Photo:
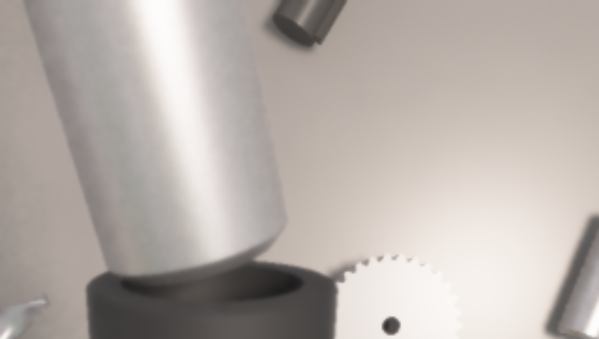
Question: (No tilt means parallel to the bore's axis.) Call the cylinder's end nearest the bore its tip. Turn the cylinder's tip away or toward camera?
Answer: toward
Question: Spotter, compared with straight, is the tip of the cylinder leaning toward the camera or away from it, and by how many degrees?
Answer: Away from the camera, 5°
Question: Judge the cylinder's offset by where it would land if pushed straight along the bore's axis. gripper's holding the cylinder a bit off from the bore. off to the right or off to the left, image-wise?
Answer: to the left
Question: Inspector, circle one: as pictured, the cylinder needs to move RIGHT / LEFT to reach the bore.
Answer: Right
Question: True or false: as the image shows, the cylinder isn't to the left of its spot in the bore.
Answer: False
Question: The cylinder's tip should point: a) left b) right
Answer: a
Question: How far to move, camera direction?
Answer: 1.8 mm away from the camera.
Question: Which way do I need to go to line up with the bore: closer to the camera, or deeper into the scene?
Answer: Deeper into the scene.
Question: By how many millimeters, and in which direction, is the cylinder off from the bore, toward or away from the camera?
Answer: 1.8 mm toward the camera
